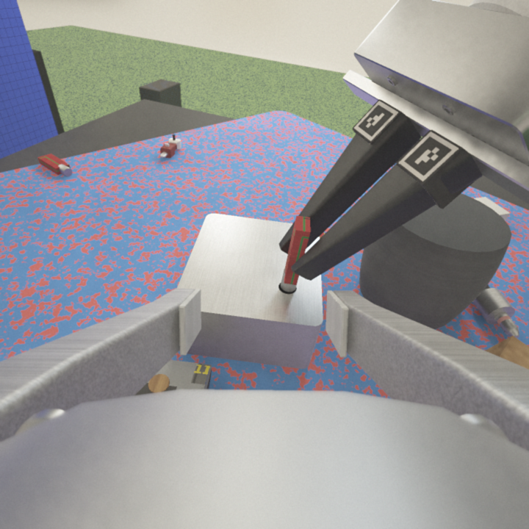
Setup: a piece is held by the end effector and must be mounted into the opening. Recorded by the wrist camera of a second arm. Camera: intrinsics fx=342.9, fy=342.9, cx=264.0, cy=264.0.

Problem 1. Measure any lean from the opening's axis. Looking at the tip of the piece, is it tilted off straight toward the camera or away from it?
Toward
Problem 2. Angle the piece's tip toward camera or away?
away
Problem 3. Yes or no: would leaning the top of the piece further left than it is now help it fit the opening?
yes
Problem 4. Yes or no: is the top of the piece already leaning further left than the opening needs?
no
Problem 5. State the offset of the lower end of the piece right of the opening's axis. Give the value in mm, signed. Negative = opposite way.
0
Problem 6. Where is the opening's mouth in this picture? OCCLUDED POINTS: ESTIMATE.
(287, 287)
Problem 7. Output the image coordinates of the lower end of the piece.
(288, 286)
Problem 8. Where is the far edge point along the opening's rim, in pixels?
(288, 281)
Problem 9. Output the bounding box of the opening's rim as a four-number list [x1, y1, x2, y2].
[279, 281, 295, 293]
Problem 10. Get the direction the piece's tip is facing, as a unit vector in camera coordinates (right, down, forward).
[-0.13, 0.78, 0.61]
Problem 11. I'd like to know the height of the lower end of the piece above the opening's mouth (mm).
0 mm
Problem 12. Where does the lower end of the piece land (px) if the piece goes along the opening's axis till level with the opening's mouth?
(288, 287)
